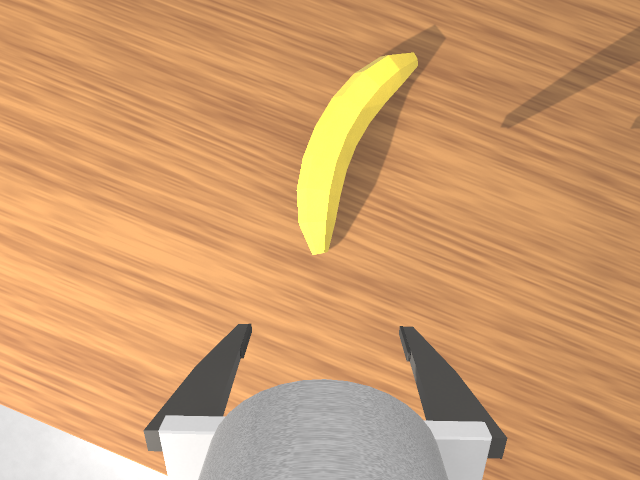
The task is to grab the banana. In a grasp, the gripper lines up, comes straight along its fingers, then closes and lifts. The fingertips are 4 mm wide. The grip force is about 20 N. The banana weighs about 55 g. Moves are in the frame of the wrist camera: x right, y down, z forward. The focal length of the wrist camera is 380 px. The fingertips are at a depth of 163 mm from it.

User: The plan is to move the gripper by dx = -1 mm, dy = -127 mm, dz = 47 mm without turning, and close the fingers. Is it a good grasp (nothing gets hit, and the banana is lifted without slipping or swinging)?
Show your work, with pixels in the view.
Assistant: Open fingertips: [265, 78] and [379, 78]
Their height above the table: 42 mm
Way in: clear.
Between the pads: nothing. They close 19 mm short of it.
Answer: No.
